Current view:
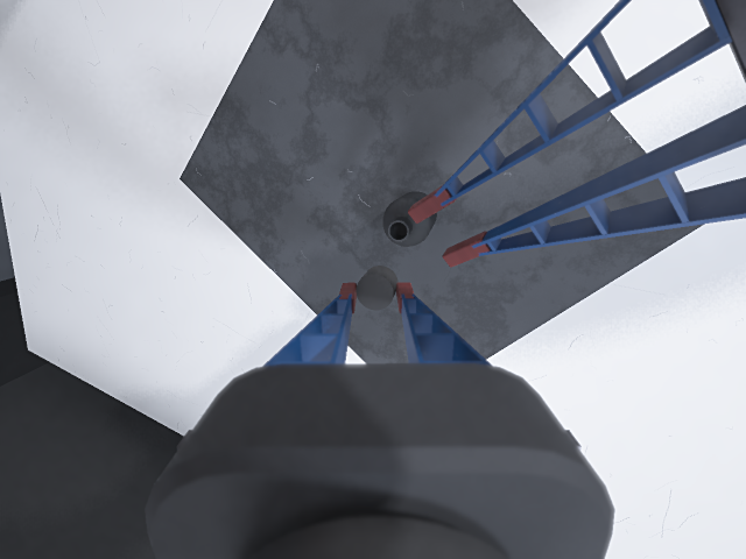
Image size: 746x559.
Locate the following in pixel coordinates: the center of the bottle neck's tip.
(398, 231)
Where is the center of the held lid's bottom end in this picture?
(380, 282)
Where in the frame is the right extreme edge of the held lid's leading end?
(398, 284)
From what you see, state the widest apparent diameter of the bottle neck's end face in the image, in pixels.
22
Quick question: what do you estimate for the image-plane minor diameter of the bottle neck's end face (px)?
21
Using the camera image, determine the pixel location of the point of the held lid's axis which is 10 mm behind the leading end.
(377, 288)
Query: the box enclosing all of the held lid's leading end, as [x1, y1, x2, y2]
[363, 265, 398, 298]
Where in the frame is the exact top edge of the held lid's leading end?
(381, 265)
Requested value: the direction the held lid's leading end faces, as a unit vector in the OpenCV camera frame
[0.22, -0.32, 0.92]
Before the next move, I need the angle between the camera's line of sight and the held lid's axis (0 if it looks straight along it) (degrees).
22
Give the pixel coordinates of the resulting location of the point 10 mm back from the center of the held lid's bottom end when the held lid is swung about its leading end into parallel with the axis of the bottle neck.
(376, 288)
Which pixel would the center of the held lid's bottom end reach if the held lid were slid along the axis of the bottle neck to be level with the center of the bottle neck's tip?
(396, 261)
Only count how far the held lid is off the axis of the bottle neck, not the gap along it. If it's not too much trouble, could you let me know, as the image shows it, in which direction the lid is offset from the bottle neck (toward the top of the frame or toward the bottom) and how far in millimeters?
Toward the bottom of the frame, 21.3 mm
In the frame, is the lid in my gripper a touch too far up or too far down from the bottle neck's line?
down
